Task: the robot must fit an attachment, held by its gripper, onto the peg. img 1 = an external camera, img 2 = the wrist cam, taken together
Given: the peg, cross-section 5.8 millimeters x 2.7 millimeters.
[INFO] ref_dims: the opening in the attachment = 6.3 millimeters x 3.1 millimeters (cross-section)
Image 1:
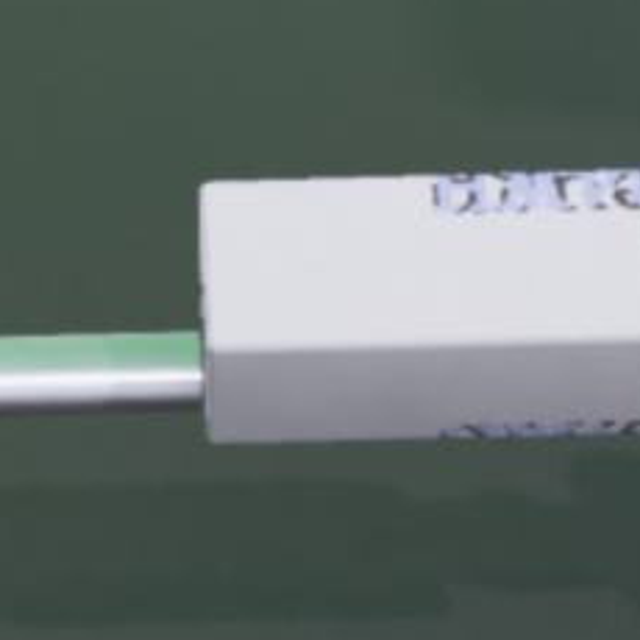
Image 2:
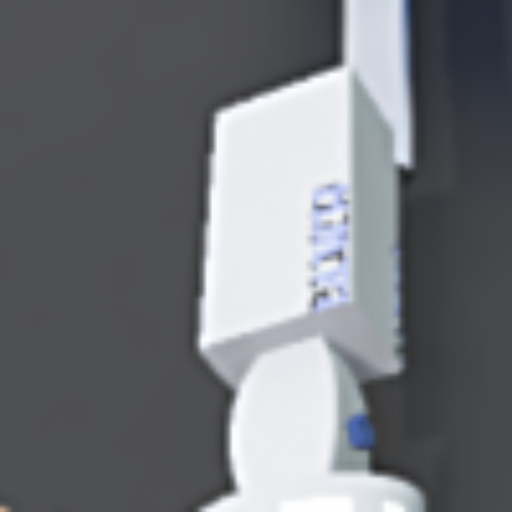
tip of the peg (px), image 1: (200, 371)
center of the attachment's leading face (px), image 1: (203, 313)
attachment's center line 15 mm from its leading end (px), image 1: (484, 305)
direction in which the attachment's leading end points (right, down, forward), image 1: [-1.00, 0.03, 0.05]
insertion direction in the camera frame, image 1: [-1.00, 0.03, 0.05]
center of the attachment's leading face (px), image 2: (306, 122)
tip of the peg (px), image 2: (378, 176)
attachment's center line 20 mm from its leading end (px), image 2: (302, 318)
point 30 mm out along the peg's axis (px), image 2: (384, 483)
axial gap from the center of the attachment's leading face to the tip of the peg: 0.2 mm
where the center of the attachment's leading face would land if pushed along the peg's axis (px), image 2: (306, 121)
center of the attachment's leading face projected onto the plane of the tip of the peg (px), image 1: (200, 313)
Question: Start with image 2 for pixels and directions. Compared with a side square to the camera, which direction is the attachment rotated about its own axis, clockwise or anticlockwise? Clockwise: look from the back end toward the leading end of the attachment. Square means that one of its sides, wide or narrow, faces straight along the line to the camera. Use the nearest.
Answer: anticlockwise
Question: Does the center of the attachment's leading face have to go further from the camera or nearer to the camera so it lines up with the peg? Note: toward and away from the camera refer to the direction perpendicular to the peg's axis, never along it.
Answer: further
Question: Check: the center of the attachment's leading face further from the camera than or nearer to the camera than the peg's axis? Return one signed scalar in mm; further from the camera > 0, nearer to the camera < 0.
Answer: -6.3
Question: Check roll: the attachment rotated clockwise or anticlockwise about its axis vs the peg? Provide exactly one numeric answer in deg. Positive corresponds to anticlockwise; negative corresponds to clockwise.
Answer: +19
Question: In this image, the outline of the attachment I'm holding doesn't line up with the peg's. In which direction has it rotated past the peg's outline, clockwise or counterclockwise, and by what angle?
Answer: Counterclockwise, 19°.
